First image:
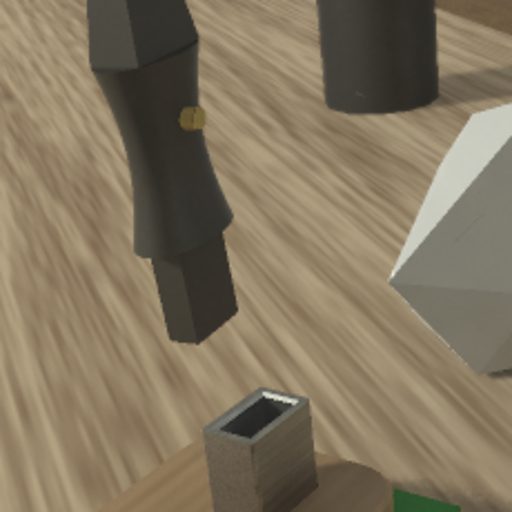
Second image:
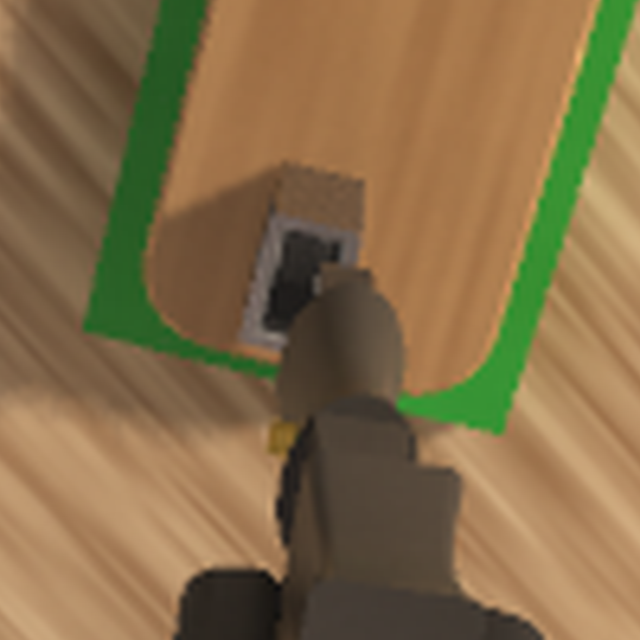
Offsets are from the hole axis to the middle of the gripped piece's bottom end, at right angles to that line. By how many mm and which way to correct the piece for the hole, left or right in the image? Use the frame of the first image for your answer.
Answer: 6.1 mm right
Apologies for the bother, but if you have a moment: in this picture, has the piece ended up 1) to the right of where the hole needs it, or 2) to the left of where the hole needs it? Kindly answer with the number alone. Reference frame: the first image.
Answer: 2
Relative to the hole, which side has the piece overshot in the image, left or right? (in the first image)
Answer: Left
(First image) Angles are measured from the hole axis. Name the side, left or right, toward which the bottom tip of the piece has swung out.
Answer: right
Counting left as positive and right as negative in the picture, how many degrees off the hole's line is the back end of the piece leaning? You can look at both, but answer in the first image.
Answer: 4.0°
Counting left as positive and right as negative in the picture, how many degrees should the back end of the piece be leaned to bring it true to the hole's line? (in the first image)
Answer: -4.0°
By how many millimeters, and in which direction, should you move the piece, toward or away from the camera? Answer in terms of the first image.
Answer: 2.2 mm away from the camera
